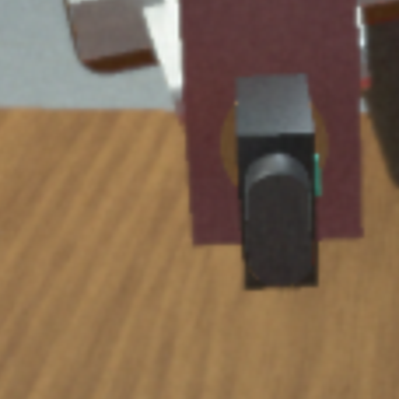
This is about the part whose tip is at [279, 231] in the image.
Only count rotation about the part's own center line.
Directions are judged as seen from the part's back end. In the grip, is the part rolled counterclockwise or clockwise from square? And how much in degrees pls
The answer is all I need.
8.4° counterclockwise
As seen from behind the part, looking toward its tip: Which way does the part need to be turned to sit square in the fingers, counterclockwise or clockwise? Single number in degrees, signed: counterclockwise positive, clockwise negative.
-8.4
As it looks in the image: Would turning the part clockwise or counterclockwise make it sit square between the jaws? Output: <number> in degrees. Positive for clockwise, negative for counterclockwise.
-8.4
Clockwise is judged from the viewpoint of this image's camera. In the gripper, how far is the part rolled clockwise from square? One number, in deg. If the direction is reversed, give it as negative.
8.4
